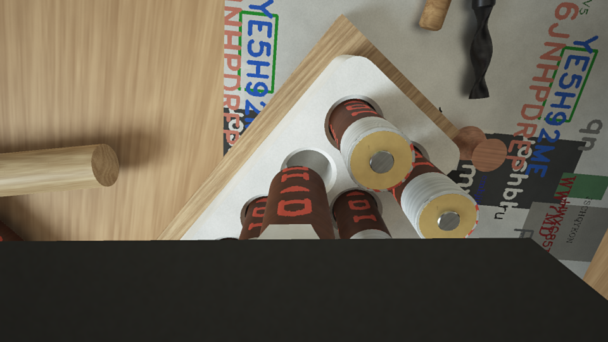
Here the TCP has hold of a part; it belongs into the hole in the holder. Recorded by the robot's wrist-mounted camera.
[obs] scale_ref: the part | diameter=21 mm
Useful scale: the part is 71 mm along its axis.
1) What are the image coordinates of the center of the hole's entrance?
[308, 174]
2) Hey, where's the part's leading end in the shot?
[297, 191]
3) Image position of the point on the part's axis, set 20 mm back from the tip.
[297, 218]
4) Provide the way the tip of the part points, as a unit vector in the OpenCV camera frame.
[-0.02, -0.35, 0.94]
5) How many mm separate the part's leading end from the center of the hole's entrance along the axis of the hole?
32.9 mm
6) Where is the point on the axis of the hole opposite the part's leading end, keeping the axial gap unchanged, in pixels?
[311, 205]
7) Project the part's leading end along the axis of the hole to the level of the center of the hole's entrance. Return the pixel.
[297, 162]
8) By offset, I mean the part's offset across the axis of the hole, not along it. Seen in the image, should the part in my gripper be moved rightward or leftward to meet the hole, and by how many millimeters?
Rightward, 4.9 mm
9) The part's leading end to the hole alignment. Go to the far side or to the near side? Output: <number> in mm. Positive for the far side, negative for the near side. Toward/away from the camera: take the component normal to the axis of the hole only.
6.1
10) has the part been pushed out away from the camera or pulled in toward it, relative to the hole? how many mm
pulled in toward the camera, 6.1 mm
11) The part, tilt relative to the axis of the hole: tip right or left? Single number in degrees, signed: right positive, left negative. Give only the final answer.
0
